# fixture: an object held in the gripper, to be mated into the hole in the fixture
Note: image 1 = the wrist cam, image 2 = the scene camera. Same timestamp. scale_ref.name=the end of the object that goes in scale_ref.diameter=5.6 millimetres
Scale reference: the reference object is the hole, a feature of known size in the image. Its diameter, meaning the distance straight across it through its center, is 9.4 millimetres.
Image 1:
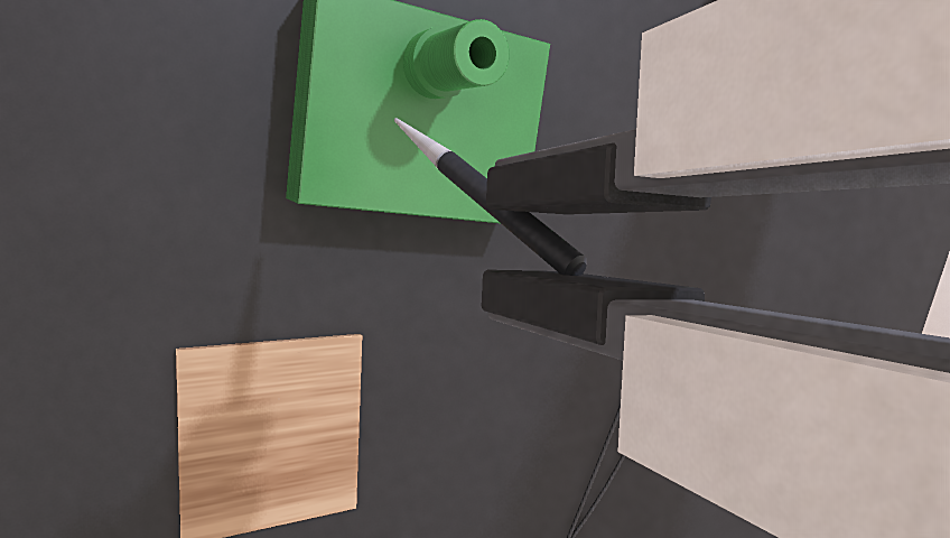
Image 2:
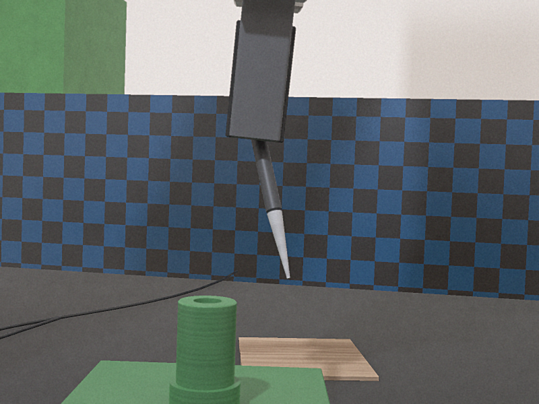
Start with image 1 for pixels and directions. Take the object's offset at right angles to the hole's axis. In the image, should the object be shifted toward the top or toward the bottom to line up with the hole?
Toward the top
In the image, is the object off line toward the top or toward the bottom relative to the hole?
Toward the bottom
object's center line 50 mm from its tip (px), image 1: (503, 208)
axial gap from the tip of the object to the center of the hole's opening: 5 mm
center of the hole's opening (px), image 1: (482, 52)
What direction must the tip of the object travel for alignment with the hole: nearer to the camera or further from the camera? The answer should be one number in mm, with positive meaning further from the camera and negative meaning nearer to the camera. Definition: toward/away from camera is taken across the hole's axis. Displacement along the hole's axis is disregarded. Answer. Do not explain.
33
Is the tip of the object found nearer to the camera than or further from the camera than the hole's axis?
nearer
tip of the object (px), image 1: (395, 119)
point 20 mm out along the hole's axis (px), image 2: (209, 239)
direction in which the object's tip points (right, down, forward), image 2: [0.19, 0.92, -0.34]
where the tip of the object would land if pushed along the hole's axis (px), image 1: (390, 120)
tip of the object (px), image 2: (288, 278)
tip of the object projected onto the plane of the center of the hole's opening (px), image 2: (288, 290)
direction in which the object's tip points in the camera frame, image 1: [-0.57, -0.55, 0.61]
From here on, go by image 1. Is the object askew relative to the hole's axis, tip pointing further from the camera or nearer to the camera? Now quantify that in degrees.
nearer, 6°
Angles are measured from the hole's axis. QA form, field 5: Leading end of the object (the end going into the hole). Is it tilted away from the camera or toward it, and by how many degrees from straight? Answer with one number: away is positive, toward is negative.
-6°
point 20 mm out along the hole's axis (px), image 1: (518, 44)
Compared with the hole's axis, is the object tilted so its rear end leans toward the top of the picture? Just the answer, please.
no
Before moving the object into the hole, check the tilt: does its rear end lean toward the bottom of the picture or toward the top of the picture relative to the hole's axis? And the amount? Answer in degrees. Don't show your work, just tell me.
down, 26°
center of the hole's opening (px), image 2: (207, 300)
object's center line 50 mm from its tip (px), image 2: (262, 154)
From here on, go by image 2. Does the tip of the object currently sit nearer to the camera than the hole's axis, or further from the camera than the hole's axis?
further
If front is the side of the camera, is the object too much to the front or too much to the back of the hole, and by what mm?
Too much to the back, 24 mm.
